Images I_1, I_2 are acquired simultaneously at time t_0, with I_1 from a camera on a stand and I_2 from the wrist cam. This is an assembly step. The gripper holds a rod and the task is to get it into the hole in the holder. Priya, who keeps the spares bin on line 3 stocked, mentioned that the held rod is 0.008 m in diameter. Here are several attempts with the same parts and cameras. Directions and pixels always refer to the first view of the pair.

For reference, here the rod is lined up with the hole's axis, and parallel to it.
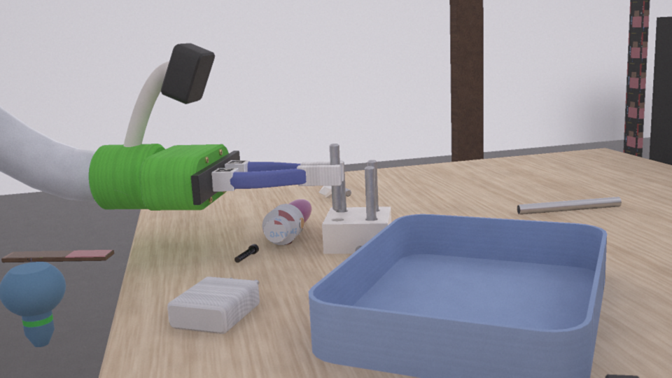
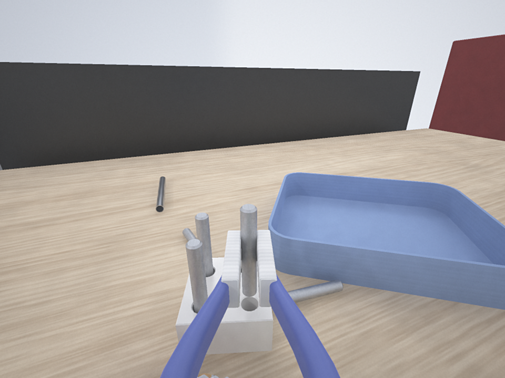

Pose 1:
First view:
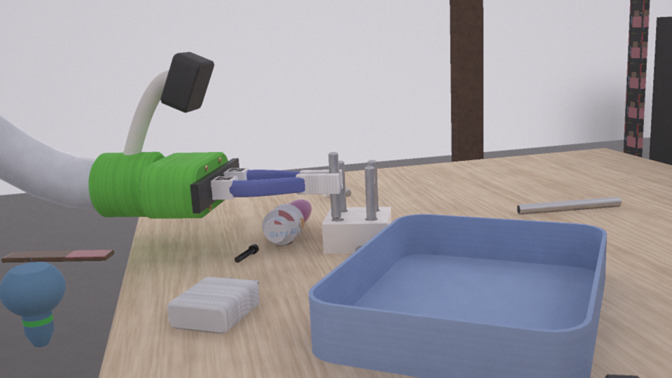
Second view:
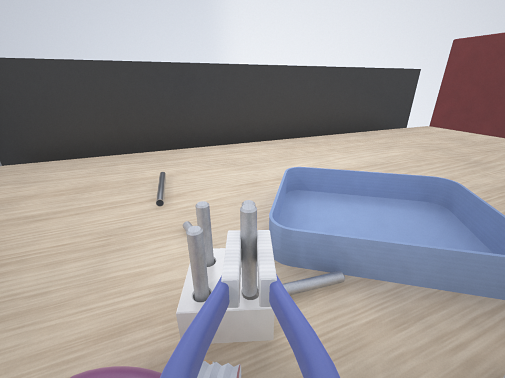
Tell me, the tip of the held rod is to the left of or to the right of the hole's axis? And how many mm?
1.3 mm left
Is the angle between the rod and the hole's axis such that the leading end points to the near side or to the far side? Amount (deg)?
0.0°

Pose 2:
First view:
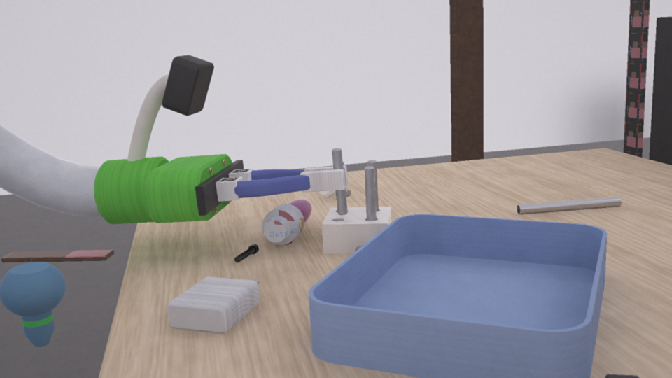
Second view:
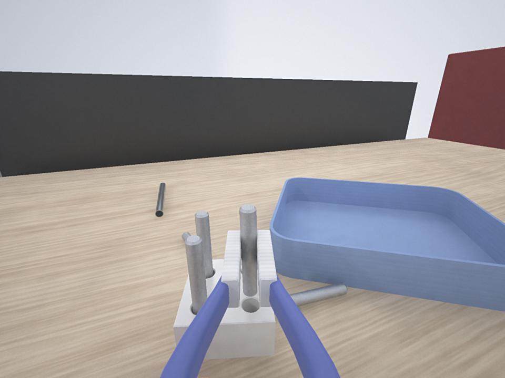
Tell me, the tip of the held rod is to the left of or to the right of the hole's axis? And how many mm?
4.2 mm right
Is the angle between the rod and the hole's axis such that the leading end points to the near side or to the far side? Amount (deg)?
1.3° to the near side

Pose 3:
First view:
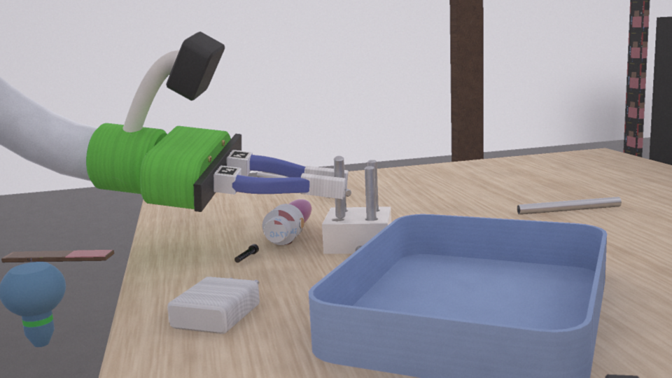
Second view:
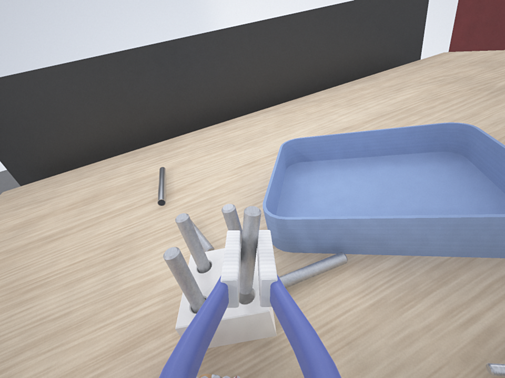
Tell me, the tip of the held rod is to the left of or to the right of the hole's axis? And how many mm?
2.1 mm right
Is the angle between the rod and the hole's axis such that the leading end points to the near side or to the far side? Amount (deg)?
16.7° to the far side

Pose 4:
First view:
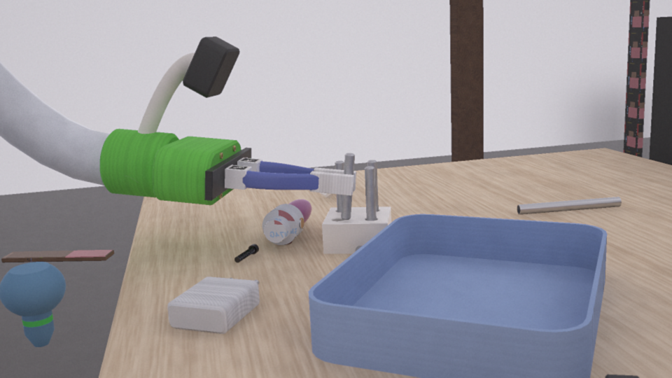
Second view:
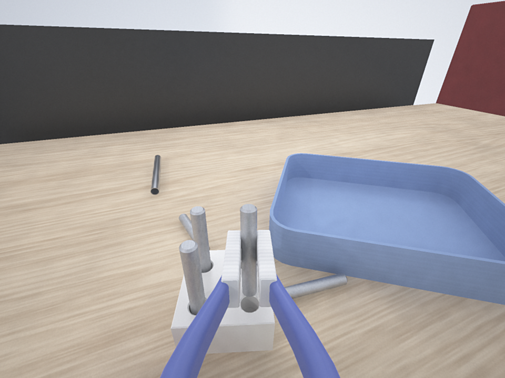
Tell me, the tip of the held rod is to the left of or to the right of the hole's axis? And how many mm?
6.2 mm right
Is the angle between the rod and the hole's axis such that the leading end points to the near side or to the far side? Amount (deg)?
0.5° to the far side

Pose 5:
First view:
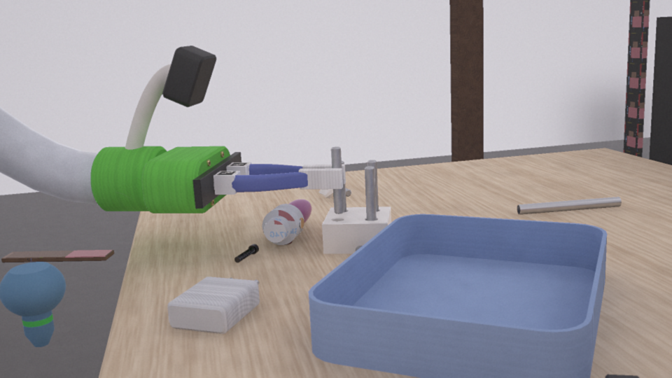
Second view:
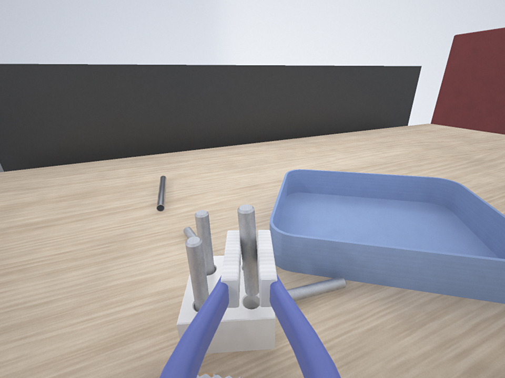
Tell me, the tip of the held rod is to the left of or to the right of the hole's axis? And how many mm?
1.3 mm right
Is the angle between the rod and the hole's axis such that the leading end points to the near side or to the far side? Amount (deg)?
2.2° to the near side
